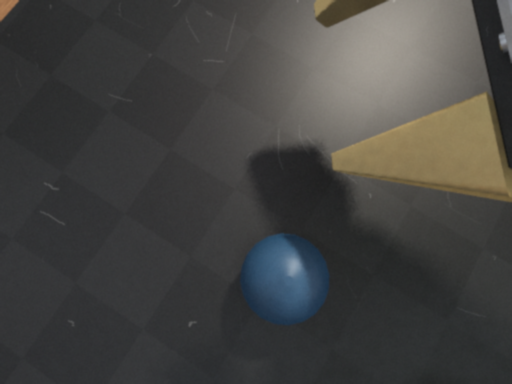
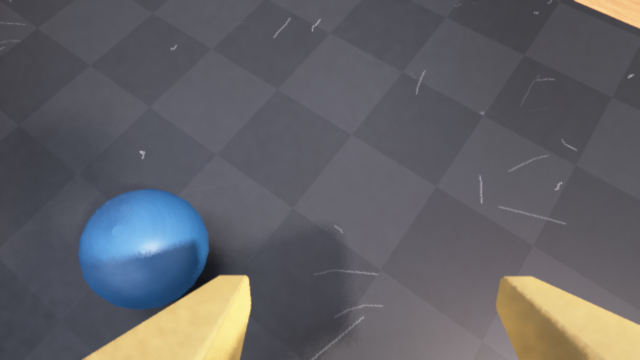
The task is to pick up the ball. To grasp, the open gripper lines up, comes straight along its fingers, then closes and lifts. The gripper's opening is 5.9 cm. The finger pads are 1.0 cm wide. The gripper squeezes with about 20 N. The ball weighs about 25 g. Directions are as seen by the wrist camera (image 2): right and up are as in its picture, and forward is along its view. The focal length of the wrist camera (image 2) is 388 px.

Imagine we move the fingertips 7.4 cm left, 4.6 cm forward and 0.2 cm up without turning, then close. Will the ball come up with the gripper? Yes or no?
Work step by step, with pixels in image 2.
Open fingertips: [66, 249] and [229, 249]
Their height above the table: 2.5 cm
Way in: clear.
The fingers overlap it by 1.8 cm from their tips.
Width at the pads: 4.1 cm
Once gripped, the pads press on it about 15° from head-on.
Weight: about 25 g
Center of mass: [147, 247]
The pads can hold that.
Answer: Yes
